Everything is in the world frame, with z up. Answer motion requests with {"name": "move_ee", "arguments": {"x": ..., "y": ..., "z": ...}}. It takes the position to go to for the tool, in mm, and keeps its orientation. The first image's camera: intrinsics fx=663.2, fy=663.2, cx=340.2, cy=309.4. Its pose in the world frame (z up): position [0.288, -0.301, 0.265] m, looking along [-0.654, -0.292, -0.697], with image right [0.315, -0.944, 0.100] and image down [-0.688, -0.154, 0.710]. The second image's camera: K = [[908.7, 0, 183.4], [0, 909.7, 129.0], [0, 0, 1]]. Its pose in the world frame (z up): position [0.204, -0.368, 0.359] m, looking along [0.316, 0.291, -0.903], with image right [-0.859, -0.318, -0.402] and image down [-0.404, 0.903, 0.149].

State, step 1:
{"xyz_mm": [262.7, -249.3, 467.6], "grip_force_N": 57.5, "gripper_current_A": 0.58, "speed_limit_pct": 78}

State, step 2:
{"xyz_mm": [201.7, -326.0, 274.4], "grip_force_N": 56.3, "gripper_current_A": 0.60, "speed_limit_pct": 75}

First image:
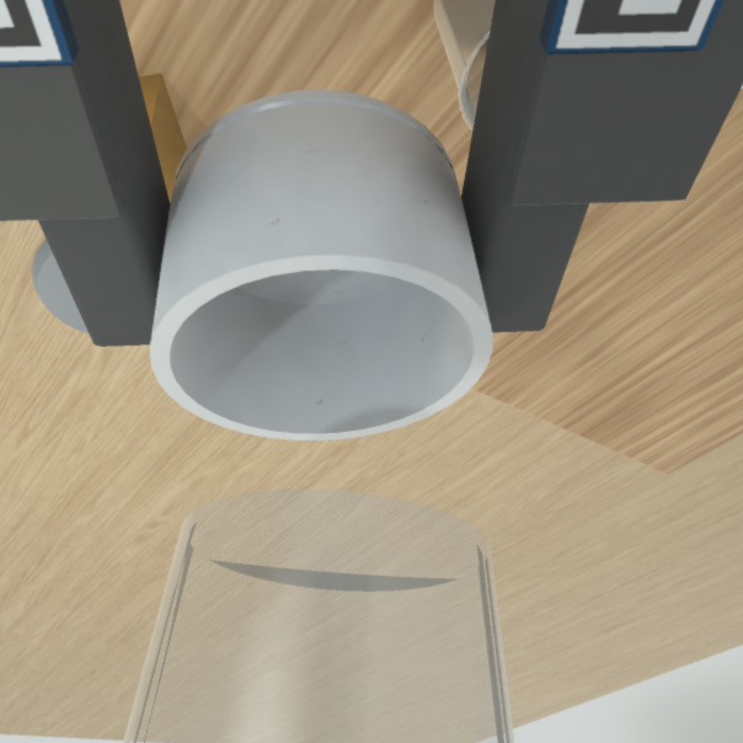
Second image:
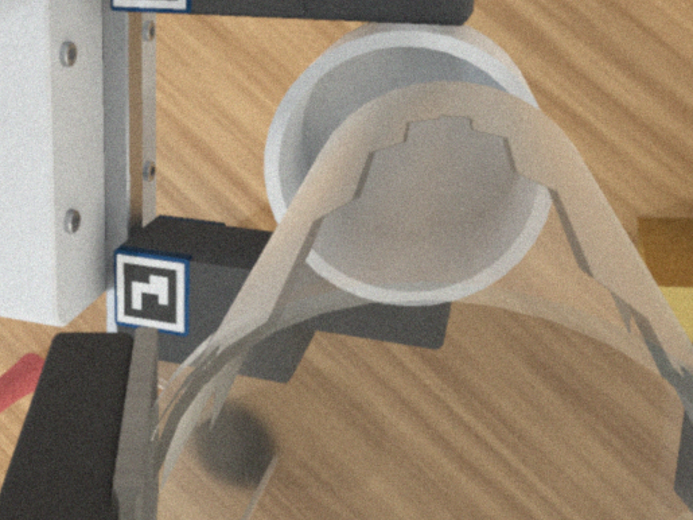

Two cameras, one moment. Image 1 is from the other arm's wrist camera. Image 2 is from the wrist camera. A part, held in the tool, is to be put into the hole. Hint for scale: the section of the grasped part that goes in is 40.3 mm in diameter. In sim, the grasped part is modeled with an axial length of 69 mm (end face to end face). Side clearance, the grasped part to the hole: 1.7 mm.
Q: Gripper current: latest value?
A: 0.60 A
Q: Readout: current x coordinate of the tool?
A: 201.7
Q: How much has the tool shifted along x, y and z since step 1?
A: [-61.0, -76.7, -193.2]
